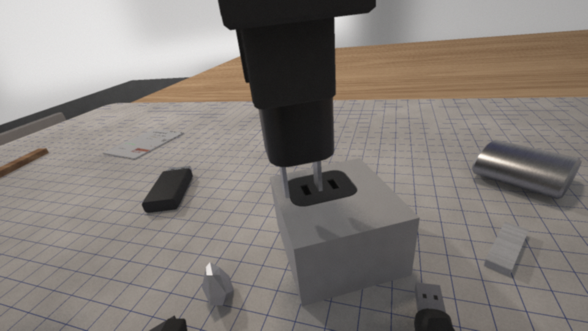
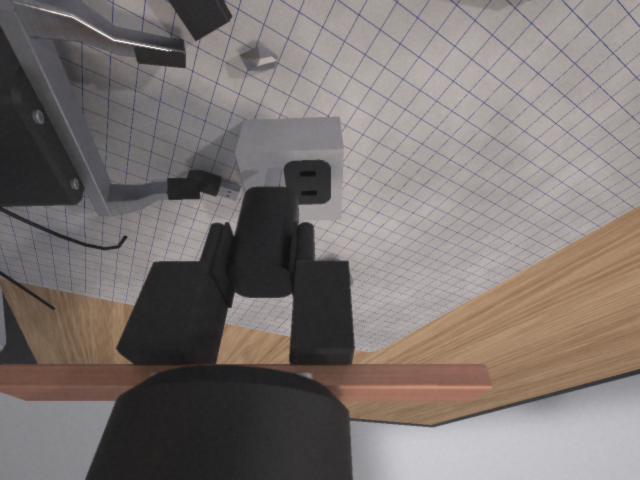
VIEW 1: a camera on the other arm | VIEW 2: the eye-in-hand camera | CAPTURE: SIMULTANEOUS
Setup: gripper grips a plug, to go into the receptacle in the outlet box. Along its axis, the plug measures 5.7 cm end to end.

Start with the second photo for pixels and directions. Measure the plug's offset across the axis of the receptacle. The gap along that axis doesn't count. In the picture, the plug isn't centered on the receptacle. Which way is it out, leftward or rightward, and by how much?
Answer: Leftward, 15.7 mm
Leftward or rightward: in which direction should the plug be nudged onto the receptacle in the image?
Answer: Rightward
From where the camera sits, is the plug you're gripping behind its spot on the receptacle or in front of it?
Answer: In front
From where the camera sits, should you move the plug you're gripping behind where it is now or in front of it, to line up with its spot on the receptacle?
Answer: Behind
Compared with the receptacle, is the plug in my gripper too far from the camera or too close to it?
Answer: It's too close to the camera.
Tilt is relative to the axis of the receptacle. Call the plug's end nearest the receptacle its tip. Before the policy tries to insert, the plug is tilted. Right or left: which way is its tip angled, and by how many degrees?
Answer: Right, 2 degrees
